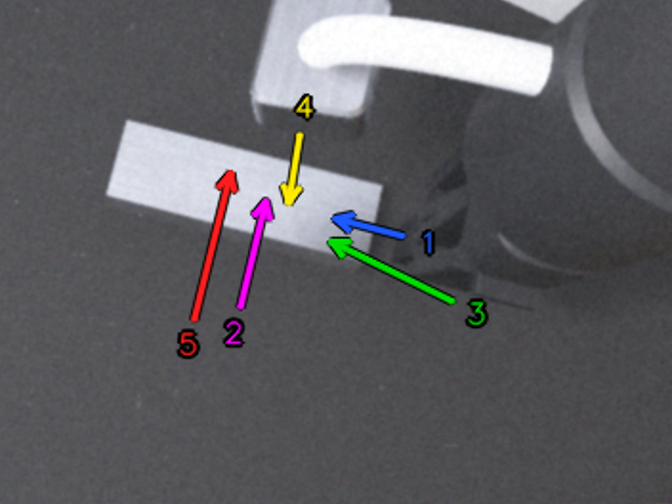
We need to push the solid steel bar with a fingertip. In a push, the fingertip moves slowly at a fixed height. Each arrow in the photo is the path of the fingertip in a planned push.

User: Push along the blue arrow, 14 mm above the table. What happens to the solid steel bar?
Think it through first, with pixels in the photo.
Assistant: The push goes from [402, 236] to [335, 218].
In the photo, it goes mostly left.
The center of mass is at [240, 196].
The push's line passes through the center of mass.
Pushing left, through the center of mass, slides it with almost no turn.
Answer: It slides along with almost no turn.
